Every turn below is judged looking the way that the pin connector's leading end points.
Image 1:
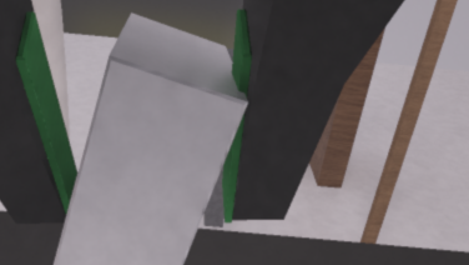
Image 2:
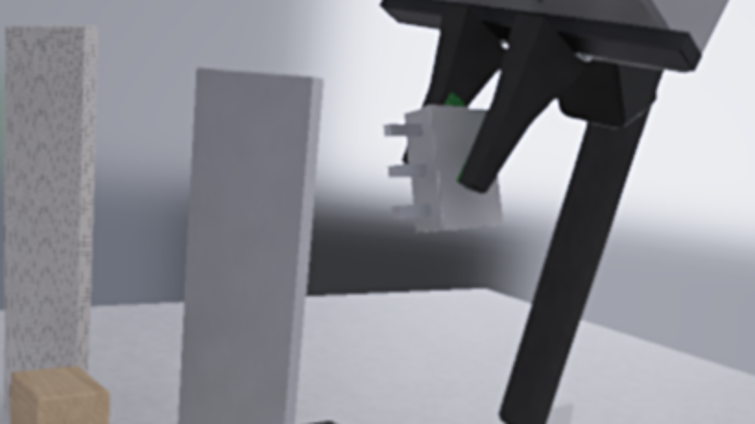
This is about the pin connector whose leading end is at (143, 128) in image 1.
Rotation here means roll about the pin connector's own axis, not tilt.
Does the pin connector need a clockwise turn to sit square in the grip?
no
